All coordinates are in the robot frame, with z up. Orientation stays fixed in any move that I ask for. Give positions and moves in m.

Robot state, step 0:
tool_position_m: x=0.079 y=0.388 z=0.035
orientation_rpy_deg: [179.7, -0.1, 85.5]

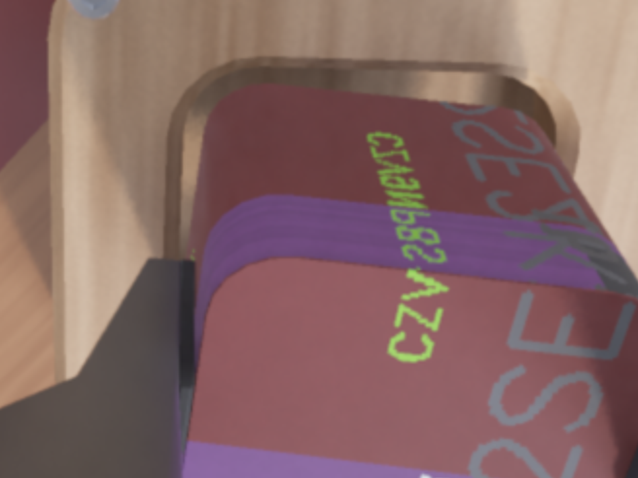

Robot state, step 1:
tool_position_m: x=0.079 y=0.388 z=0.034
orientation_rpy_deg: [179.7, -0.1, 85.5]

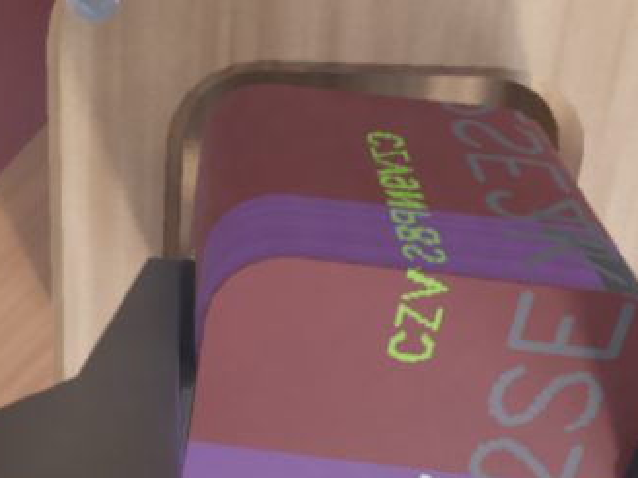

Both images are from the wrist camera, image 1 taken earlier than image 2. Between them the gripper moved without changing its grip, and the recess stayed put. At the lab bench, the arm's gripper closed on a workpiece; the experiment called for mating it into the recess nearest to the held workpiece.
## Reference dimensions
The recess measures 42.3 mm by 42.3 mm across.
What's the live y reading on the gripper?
0.388
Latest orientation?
[179.7, -0.1, 85.5]
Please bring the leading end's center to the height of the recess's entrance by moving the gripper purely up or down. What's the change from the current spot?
x=0.000 y=0.000 z=-0.001
